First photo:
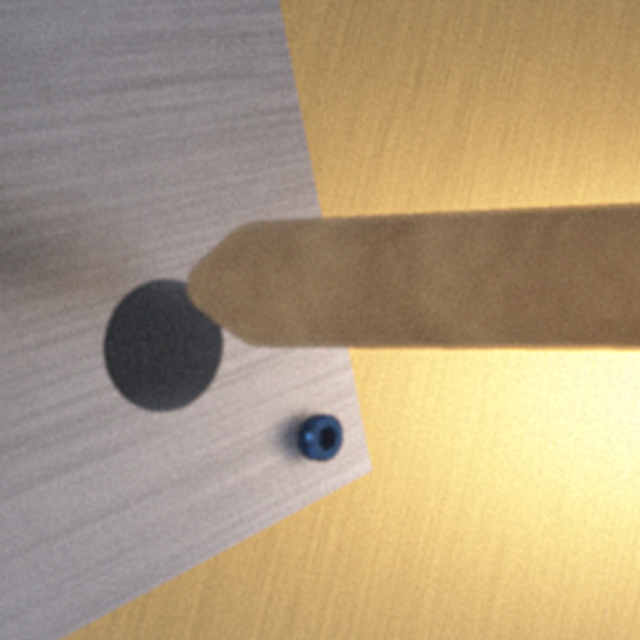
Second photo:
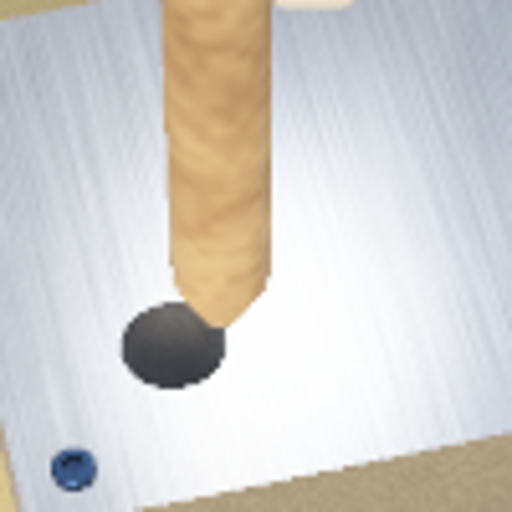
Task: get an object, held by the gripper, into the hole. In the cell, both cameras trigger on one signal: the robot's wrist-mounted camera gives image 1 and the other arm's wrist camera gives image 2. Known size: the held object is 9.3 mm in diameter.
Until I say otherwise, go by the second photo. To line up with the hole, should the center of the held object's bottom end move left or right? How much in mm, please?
Left, 4.7 mm
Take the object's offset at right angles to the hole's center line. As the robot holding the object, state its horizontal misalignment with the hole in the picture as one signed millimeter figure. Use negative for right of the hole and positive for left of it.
-4.7 mm
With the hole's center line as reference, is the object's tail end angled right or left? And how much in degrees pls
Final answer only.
Right, 1.7°
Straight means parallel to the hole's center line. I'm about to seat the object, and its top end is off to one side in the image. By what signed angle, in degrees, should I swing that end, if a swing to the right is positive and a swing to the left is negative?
-1.7°
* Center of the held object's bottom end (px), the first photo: (210, 285)
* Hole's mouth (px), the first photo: (166, 345)
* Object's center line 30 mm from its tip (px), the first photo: (539, 279)
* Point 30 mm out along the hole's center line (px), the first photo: (478, 361)
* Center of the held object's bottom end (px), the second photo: (221, 310)
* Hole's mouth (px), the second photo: (174, 345)
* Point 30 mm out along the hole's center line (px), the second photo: (155, 130)
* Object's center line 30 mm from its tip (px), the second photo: (217, 87)
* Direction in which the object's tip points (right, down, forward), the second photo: [0.00, 0.42, 0.91]
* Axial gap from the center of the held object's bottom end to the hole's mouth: 5.0 mm
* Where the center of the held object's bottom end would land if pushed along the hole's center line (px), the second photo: (223, 344)
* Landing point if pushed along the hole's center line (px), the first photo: (163, 284)
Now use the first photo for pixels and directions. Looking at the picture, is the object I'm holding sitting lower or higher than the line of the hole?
higher
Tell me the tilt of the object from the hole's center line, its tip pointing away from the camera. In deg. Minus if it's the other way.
0.1
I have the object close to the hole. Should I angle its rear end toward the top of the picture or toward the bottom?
Bottom
